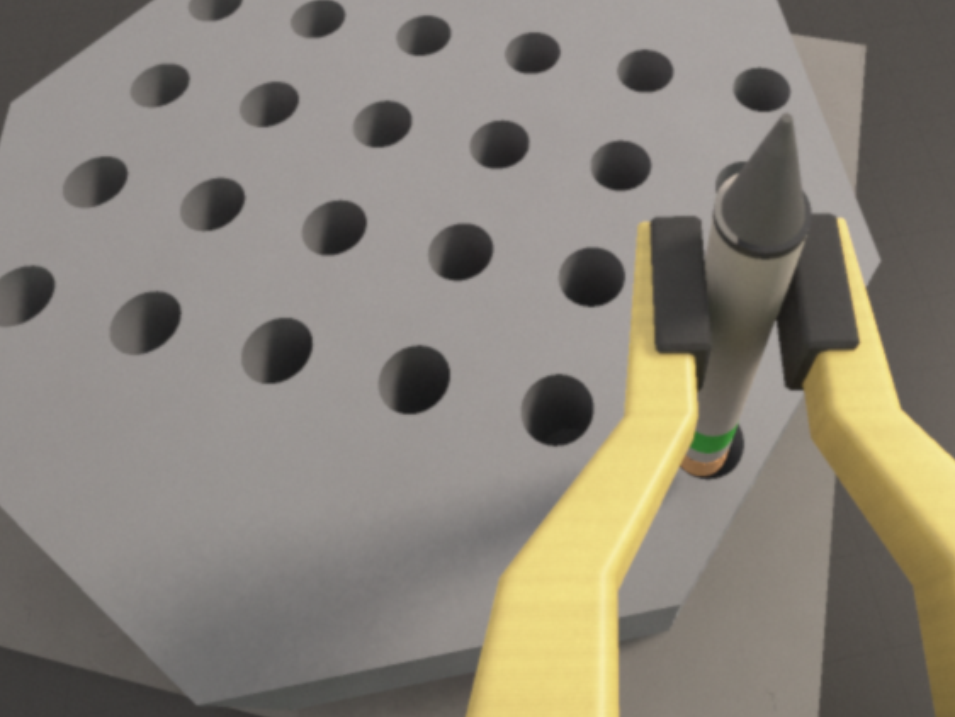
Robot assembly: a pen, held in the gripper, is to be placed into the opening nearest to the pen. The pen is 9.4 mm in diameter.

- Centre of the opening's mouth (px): [706, 440]
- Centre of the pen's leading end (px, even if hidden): [699, 450]
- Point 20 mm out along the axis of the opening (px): [715, 407]
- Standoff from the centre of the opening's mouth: 8.1 mm
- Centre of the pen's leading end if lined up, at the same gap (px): [710, 428]
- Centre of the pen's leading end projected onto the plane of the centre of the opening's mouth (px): [696, 462]

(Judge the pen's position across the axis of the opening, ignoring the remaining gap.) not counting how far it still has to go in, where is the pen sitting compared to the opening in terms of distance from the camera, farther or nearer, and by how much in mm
nearer, 4.5 mm

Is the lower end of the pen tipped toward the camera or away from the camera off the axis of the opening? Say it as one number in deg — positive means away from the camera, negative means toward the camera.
0
